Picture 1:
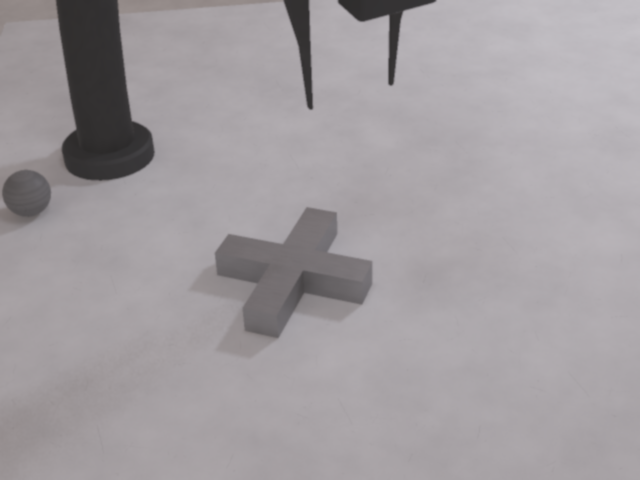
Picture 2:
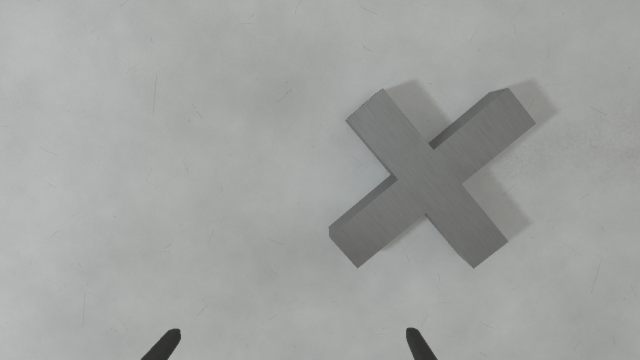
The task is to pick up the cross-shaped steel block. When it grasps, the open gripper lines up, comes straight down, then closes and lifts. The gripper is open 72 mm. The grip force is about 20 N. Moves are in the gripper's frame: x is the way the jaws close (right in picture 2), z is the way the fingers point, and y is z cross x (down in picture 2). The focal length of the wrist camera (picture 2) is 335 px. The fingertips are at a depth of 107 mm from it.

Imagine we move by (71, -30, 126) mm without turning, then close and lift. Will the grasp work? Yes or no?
Yes

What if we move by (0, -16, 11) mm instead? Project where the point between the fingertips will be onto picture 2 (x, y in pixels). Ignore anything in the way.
(294, 273)

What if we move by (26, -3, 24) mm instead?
(363, 289)
